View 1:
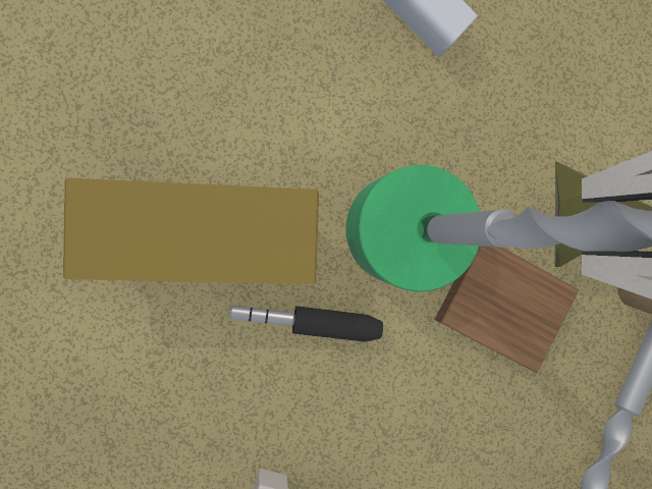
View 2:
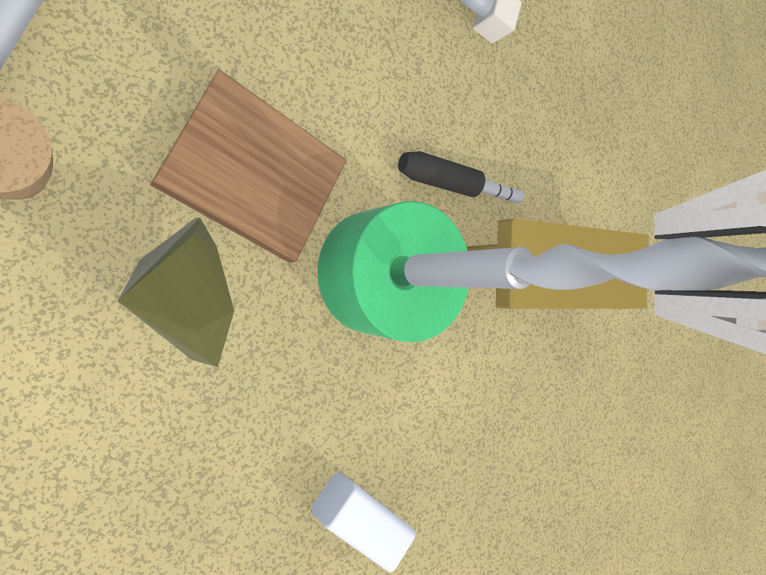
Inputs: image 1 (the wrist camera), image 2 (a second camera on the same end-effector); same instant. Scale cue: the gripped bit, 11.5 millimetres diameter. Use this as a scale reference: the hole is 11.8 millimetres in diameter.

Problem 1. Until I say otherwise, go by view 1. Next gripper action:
It's lined up and straight, so push it straight in.
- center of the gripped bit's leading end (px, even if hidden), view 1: (439, 229)
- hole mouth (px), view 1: (433, 229)
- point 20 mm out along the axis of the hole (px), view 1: (452, 228)
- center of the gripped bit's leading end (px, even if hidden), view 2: (415, 270)
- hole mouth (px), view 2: (405, 271)
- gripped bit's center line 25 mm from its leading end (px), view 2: (459, 269)
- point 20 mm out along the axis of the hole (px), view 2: (436, 270)
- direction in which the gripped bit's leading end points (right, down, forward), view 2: [-0.50, -0.02, 0.86]
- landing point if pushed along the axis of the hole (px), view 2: (405, 270)
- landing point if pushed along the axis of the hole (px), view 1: (433, 229)
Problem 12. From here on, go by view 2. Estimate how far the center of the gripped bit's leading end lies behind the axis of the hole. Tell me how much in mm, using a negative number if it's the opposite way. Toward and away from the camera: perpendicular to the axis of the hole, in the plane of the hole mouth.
0.0
